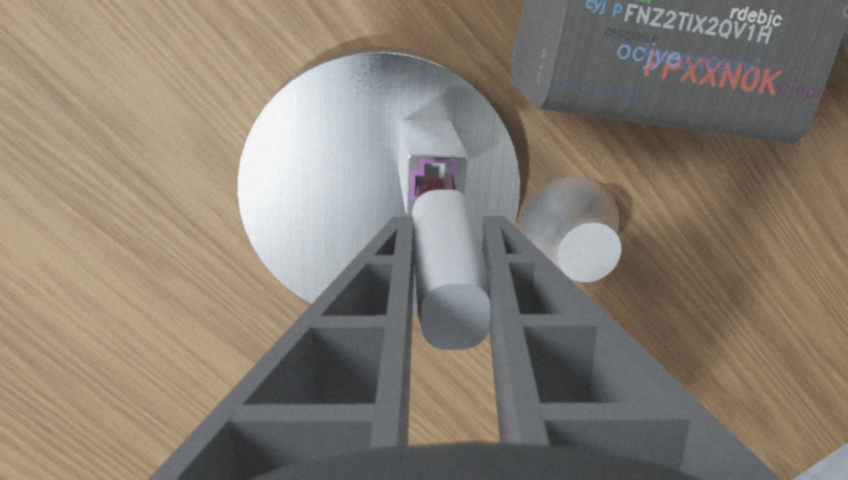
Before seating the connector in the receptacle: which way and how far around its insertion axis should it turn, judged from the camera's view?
clockwise 4°
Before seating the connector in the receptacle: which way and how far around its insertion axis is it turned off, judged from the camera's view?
counterclockwise 4°
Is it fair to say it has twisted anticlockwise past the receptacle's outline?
Yes
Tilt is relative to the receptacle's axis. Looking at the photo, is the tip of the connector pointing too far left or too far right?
It's pointing too far right.
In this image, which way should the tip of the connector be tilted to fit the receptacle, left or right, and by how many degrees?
Left, 4 degrees
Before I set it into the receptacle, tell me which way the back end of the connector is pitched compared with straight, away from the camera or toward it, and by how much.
Away from the camera by 5°
